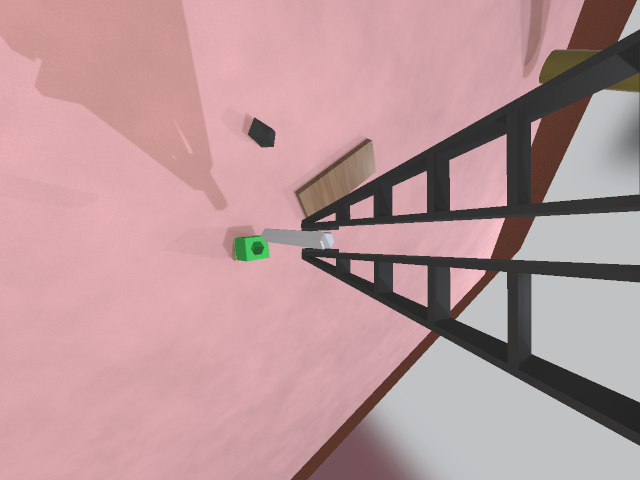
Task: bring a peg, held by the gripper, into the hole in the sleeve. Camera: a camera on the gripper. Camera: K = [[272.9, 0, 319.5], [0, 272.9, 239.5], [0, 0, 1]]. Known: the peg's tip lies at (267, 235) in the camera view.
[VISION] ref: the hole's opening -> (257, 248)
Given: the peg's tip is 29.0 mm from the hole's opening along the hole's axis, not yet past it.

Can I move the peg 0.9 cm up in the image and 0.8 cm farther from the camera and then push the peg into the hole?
No. That move goes the wrong way. Swing the peg's tail end 3.6° up in the image, pivoting on its tip. Roll it 5.6° counterclockwise, as seen from its tail end. Move the peg 0.9 cm down in the image and 0.8 cm farther from the camera. Then push it straight in.
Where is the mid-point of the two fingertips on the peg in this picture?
(305, 239)
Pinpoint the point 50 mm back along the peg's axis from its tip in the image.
(315, 239)
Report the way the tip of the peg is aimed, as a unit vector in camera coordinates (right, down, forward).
[-0.65, -0.06, 0.75]
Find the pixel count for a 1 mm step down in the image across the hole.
1.3
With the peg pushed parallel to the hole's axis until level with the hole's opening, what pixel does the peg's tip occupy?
(247, 235)
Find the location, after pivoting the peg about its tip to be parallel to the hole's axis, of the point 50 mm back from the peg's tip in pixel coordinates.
(315, 233)
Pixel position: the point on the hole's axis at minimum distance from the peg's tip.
(277, 248)
